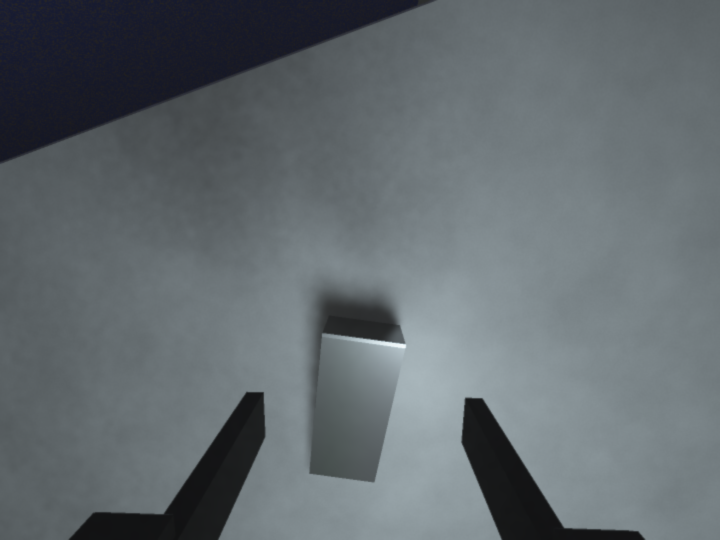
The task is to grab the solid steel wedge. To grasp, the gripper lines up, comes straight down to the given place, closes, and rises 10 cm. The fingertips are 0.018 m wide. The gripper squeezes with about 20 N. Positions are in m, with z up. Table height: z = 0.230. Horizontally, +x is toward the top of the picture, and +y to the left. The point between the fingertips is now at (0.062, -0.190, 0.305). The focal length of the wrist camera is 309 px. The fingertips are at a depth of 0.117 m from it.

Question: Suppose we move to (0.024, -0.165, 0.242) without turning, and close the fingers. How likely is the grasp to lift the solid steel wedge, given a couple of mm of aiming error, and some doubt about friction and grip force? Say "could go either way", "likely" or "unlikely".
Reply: unlikely

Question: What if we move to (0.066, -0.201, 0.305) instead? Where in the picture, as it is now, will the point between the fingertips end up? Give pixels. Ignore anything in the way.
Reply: (391, 405)

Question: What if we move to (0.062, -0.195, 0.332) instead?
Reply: (379, 471)
